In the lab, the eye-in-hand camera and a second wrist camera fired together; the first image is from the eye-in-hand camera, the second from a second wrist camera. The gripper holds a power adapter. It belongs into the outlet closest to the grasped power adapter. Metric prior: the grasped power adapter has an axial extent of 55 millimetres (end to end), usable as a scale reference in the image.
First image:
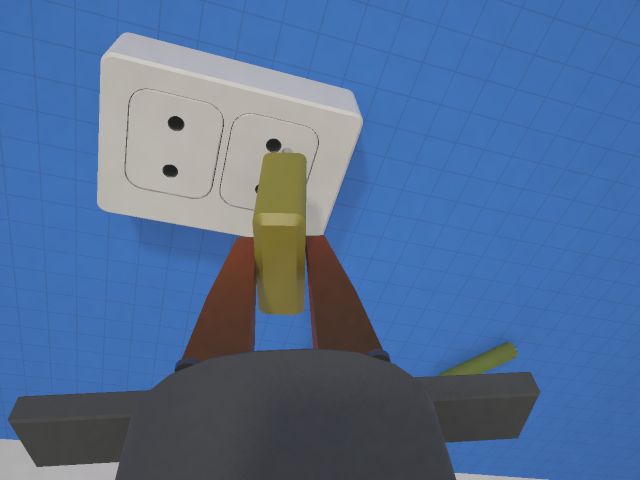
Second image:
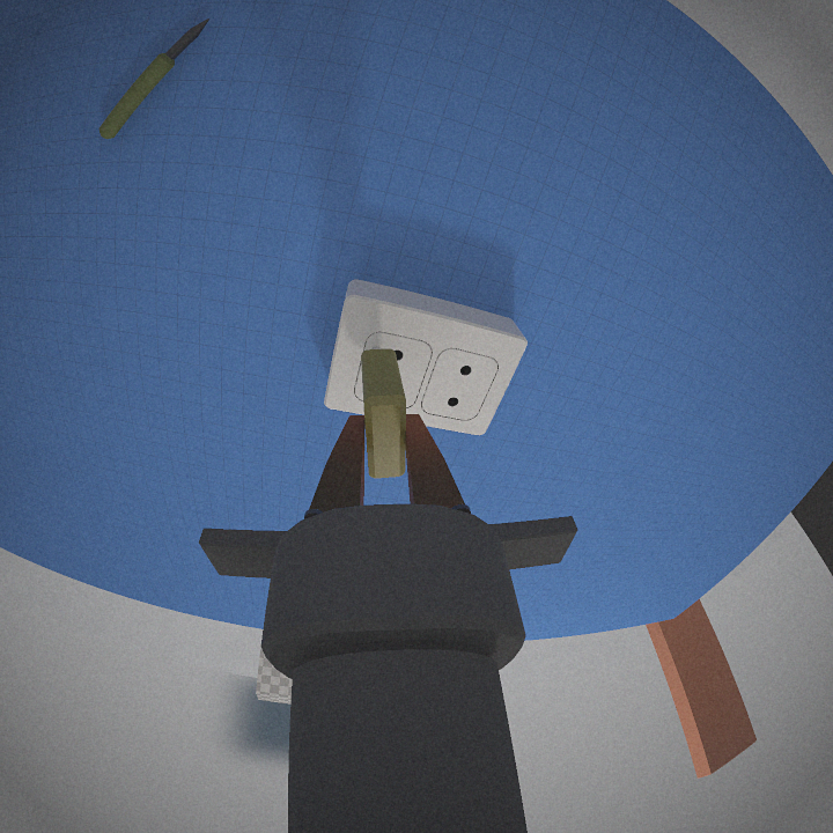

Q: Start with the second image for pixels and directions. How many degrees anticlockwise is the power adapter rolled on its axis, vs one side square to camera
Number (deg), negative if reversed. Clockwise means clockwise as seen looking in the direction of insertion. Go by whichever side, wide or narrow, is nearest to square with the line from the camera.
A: -5
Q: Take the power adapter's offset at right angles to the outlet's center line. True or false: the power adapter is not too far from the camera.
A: True
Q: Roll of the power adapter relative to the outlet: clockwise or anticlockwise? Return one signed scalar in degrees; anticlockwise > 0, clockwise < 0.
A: 15
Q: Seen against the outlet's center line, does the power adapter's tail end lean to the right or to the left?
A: Right
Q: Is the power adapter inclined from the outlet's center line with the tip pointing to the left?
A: Yes
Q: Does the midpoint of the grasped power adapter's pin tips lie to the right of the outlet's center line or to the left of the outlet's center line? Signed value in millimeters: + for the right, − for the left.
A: -7.3
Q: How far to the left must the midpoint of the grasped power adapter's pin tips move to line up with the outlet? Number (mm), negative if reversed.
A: -7.3
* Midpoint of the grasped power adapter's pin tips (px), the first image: (287, 175)
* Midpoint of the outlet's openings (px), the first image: (267, 168)
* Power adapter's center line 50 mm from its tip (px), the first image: (280, 261)
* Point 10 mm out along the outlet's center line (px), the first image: (267, 182)
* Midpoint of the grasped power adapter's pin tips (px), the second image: (376, 367)
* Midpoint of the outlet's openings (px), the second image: (392, 372)
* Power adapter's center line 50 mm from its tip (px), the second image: (385, 435)
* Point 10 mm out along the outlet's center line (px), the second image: (392, 383)
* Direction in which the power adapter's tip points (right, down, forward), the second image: [-0.14, -0.60, 0.79]
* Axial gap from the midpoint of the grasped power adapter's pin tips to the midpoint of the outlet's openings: 0.3 mm
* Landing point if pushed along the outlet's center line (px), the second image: (376, 367)
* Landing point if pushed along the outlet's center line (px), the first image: (287, 175)
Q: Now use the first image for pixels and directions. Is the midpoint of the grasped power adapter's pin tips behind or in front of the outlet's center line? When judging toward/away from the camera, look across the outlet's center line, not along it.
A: Behind
